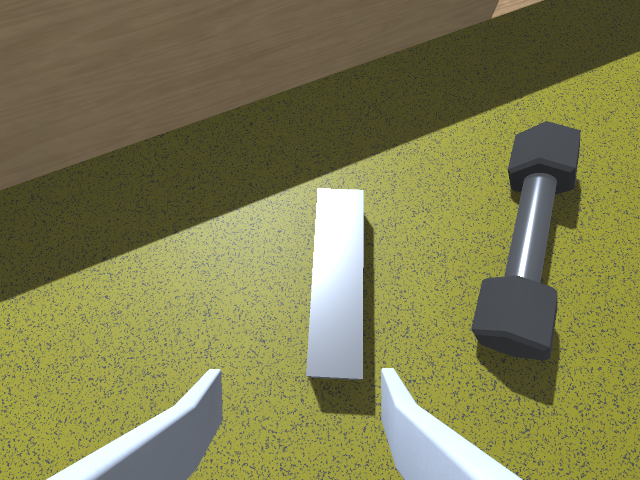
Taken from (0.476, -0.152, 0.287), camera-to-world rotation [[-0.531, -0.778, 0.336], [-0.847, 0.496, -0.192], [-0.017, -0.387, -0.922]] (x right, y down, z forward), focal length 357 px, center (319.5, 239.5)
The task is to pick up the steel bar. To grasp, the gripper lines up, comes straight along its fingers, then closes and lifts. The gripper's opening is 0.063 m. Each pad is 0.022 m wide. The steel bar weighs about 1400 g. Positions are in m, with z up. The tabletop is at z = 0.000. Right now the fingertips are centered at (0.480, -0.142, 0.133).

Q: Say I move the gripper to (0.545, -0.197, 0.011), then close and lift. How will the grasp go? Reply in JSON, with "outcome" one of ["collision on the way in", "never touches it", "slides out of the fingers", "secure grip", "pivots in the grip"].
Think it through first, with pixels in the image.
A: Open fingertips: (289, 278) and (368, 278)
Their height above the table: 0.011 m
Way in: clear.
The fingers overlap it by 0.028 m from their tips.
Width at the pads: 0.037 m
Once gripped, the pads press on it head-on.
Weight: about 1400 g
Center of mass: (337, 279)
The pads can hold that.
Answer: {"outcome": "secure grip"}
